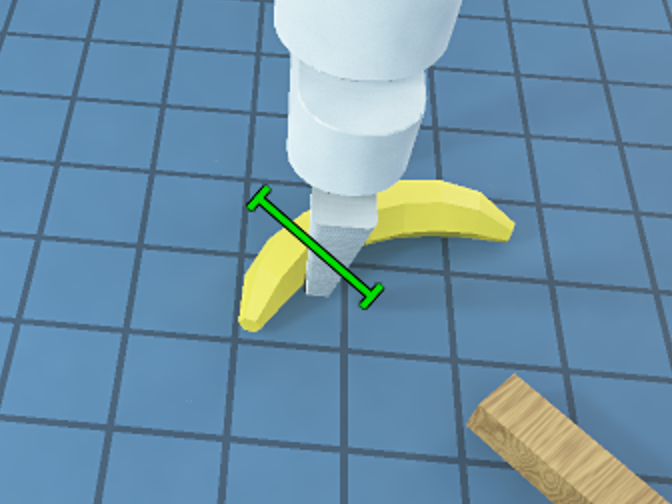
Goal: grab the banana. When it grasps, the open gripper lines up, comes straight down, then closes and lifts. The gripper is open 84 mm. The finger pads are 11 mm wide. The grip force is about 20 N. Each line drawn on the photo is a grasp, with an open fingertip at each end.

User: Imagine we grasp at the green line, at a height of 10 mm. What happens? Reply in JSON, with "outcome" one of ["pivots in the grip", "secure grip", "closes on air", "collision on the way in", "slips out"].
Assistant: {"outcome": "secure grip"}
